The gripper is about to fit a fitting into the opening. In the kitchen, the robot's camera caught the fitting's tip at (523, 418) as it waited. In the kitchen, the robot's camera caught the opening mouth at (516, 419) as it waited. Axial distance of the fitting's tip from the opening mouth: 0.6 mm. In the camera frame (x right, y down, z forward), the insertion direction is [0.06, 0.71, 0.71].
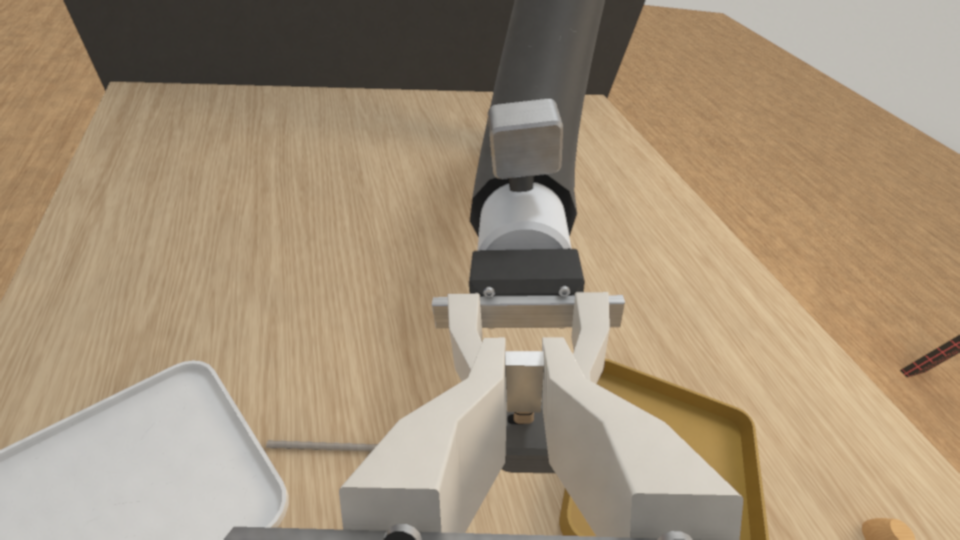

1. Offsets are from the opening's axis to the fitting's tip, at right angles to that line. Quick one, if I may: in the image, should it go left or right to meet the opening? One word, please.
left
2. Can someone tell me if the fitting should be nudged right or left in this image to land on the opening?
It should be nudged left.
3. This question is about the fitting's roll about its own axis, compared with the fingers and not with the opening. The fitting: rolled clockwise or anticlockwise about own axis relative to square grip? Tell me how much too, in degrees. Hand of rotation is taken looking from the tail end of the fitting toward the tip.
0°
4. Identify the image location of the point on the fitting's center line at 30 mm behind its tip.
(524, 367)
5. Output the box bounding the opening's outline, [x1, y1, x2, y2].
[506, 414, 526, 424]
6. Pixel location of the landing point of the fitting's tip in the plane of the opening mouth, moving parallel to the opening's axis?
(523, 419)
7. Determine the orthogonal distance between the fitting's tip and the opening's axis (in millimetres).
2.3 mm
